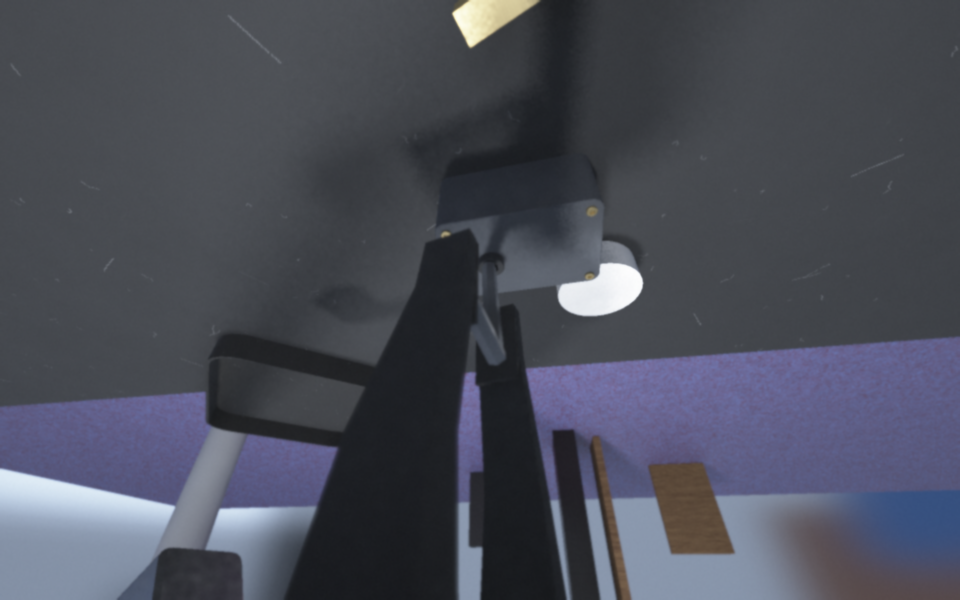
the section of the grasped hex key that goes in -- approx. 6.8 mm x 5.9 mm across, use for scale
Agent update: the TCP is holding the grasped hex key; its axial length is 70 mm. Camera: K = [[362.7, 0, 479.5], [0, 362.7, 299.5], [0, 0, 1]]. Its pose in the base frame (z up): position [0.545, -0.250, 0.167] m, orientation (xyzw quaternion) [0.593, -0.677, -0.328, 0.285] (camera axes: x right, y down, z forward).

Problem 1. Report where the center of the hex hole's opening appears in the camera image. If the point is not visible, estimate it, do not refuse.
(491, 268)

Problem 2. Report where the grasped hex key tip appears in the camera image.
(488, 267)

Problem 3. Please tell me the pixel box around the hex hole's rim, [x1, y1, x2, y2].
[484, 263, 498, 273]

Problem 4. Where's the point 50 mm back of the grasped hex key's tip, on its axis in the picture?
(491, 322)

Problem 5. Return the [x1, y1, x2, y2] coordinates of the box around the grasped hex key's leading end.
[483, 262, 494, 272]

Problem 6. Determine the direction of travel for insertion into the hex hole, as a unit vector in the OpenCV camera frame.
[0.00, -0.78, 0.62]

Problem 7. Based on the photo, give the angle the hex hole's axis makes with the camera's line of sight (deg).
47°

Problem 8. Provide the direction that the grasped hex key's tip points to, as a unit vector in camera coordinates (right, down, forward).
[0.00, -0.49, 0.87]

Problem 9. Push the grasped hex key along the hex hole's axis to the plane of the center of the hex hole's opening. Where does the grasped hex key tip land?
(488, 264)

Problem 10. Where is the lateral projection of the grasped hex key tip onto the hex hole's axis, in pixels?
(491, 271)

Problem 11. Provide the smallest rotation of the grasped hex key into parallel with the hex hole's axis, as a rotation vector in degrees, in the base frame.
[-3, -22, 0]

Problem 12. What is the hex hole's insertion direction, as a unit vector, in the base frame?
[0.00, 0.00, -1.00]

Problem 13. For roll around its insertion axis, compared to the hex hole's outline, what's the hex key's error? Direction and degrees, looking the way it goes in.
Counterclockwise 11°

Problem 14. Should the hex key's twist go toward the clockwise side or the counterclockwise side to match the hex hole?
clockwise

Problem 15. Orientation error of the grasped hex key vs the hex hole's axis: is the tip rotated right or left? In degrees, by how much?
left, 1°

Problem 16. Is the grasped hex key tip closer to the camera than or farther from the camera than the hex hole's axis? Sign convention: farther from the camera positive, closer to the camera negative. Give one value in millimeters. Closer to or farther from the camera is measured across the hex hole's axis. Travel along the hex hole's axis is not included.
-3.2

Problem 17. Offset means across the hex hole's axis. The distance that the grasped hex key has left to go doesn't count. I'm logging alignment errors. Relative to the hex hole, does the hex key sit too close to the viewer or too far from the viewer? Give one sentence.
It sits too close to the viewer.

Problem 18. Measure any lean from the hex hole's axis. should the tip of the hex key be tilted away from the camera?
no

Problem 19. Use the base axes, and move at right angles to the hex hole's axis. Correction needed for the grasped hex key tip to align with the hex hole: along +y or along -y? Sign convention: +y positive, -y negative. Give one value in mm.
-0.9
